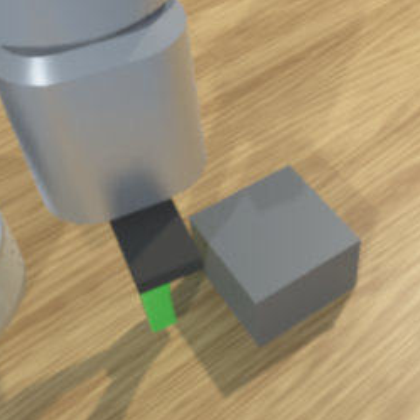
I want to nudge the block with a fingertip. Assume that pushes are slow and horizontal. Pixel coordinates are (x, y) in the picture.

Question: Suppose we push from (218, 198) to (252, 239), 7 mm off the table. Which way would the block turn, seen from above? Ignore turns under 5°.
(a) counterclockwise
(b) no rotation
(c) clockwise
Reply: b
